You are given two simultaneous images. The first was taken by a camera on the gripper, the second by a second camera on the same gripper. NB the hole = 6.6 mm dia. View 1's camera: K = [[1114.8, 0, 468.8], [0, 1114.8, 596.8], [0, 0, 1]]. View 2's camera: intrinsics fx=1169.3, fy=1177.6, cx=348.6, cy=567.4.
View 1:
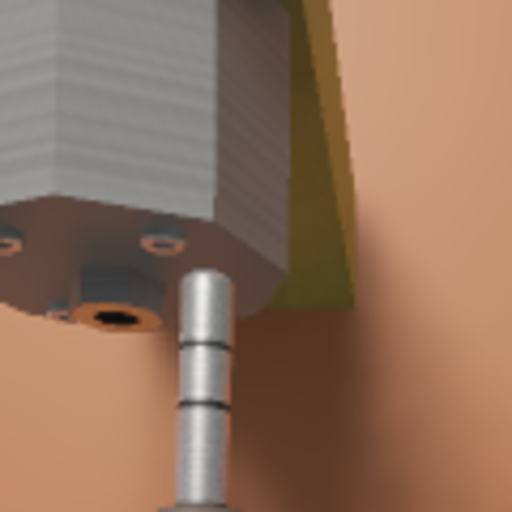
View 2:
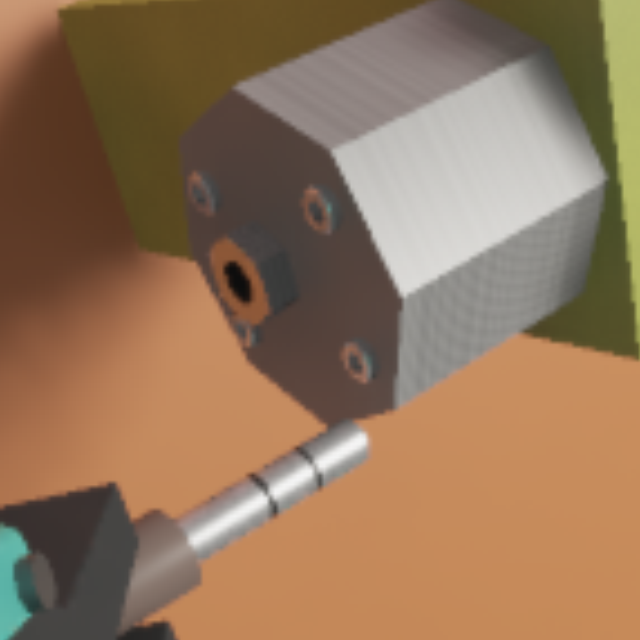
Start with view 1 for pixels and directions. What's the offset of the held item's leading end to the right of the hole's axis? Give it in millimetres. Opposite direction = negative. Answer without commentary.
12
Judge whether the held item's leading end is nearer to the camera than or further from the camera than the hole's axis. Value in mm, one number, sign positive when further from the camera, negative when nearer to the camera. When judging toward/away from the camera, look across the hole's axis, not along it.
-27
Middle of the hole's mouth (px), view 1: (117, 318)
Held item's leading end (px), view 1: (208, 276)
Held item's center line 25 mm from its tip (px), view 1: (202, 472)
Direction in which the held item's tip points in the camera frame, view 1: [0.01, -1.00, 0.09]
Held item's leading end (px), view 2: (358, 438)
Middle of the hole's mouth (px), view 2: (239, 282)
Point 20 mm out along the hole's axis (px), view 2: (121, 344)
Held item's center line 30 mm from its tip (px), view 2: (175, 548)
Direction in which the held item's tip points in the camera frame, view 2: [0.75, -0.49, 0.44]
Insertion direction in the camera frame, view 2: [0.74, -0.51, 0.43]
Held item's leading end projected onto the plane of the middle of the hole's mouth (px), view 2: (373, 428)
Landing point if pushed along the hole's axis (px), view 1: (208, 256)
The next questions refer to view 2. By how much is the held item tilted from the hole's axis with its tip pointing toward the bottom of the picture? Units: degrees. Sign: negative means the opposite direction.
1
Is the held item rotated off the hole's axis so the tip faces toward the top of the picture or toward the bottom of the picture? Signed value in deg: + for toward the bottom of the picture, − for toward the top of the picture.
1
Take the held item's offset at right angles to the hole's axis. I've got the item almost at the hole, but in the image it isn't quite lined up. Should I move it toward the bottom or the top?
top
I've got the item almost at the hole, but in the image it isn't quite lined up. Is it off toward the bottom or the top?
bottom
